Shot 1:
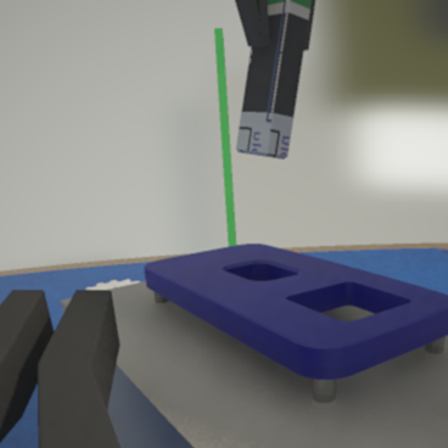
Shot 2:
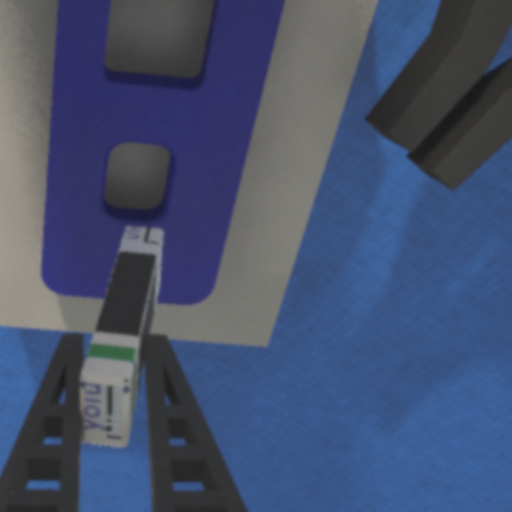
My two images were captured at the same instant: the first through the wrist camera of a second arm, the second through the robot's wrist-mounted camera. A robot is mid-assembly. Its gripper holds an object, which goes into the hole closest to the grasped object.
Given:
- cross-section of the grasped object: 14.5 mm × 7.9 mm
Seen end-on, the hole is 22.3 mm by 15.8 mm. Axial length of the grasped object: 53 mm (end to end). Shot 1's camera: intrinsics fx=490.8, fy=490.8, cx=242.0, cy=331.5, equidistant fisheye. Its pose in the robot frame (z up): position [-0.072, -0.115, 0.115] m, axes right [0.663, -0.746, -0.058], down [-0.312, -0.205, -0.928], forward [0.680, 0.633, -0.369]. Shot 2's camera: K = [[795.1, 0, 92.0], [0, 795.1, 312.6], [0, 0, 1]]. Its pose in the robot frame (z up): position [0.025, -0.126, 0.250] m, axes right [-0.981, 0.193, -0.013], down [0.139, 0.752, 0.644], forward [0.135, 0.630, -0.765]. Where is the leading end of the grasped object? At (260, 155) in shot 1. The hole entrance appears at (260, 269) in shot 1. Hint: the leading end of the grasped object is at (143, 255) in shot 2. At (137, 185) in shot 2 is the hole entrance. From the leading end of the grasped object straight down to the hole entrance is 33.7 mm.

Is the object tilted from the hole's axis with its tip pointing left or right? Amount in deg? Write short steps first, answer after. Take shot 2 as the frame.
Tip at (143, 255)
50 mm back along its center line: (106, 403)
If it were straight, that would be at (154, 432)
The difference has a component of 45.4 px left
At about 6.08 px/mm, that's 45.4 / 6.08 = 7.5 mm
Its rear end leans asin(7.5 / 50) = 9° that way, so its tip points right
So: right, 9 degrees
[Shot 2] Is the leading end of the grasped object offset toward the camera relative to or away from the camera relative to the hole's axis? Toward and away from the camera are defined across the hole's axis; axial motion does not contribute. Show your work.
Shot 2: tip at (143, 255), hole at (137, 185)
Shot 1: tip at (260, 155), hole at (260, 269)
Let g be the gap along the axis, d the offset away from shot 2's camera, and s the offset to the right in shot 2
s ≈ 0.5 mm
In shot 2 it looks 14.9 mm out along the axis: 0.52 g + 0.86 d = 14.9
In shot 1 it looks 32.0 mm out along the axis: 0.97 g + 0.18 d - 0.17 s = 32.0
Solving: g = 33.6 mm, d = -3.0 mm
So: toward
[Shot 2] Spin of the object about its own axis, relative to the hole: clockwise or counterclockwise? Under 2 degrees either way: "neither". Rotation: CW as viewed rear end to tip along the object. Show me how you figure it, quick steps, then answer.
Across its tip, its midline runs from (129, 254) to (157, 256)
Matched to the hole, that would run from (129, 252) to (157, 257)
So it's rolled about 5° counterclockwise
So: counterclockwise
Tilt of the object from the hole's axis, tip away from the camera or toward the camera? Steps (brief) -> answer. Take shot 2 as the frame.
Tip at (143, 255)
50 mm back along its center line: (106, 403)
If it were straight, that would be at (154, 432)
The difference has a component of 26.3 px toward the camera
At about 4.14 px/mm, that's 26.3 / 4.14 = 6.4 mm
Its rear end leans asin(6.4 / 50) = 7° that way, so its tip points away from the camera
So: away
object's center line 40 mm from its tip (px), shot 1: (281, 20)
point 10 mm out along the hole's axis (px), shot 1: (259, 236)
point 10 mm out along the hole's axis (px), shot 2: (138, 207)
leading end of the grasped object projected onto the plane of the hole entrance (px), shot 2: (138, 175)
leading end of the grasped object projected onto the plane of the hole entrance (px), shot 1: (266, 271)
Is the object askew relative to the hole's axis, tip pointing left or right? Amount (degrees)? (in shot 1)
left, 11 degrees
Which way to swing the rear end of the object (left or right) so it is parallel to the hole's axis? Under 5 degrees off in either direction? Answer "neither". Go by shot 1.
left
